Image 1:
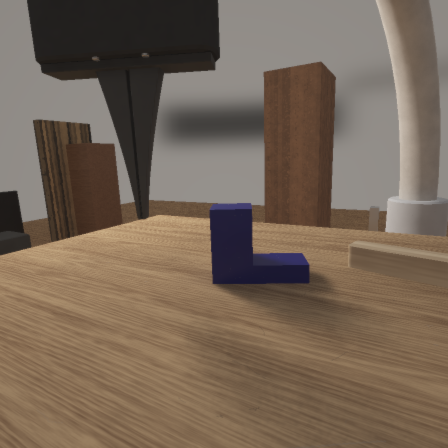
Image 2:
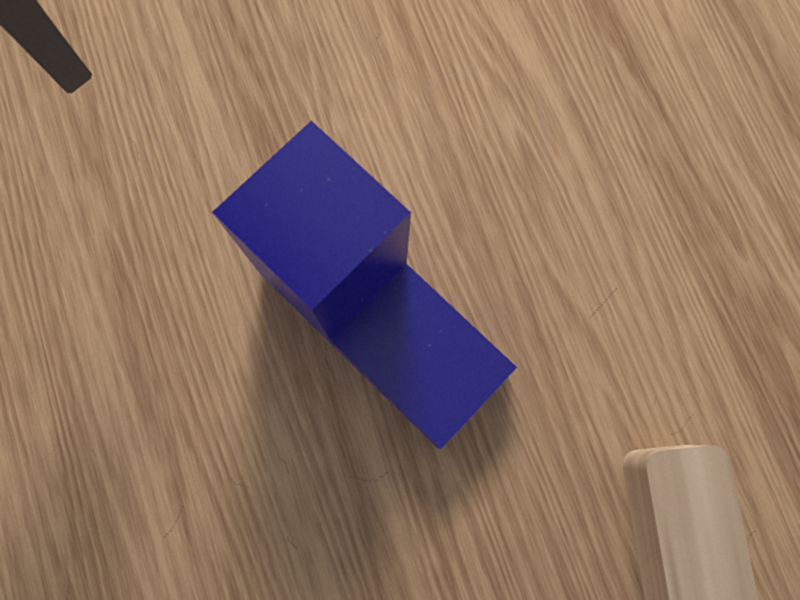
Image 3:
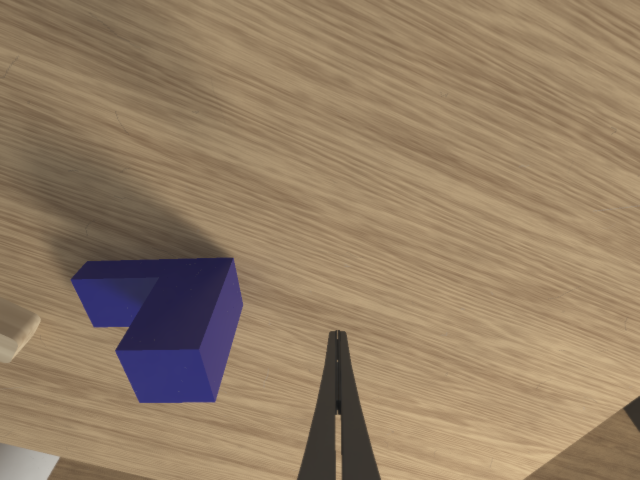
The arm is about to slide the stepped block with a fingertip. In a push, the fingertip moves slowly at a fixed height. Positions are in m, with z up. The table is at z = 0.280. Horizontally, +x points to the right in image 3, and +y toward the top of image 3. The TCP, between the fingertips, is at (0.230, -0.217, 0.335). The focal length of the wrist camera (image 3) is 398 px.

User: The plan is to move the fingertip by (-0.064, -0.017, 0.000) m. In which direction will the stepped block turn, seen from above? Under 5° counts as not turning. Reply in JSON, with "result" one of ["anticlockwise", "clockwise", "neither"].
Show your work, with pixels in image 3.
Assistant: The push goes from (337, 336) to (177, 362).
In image 3, it goes mostly left.
The center of mass is at (174, 315). Projected to the push's height, it's at (149, 366).
The push's line passes through the center of mass.
Pushing left, through the center of mass, slides it with almost no turn.
Answer: {"result": "neither"}

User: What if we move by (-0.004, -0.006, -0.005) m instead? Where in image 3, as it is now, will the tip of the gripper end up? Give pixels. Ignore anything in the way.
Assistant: (327, 337)

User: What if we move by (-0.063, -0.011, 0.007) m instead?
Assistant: (174, 366)

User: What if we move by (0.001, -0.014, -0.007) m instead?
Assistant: (338, 347)

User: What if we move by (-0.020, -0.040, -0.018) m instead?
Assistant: (293, 368)

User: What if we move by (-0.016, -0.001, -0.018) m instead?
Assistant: (300, 306)
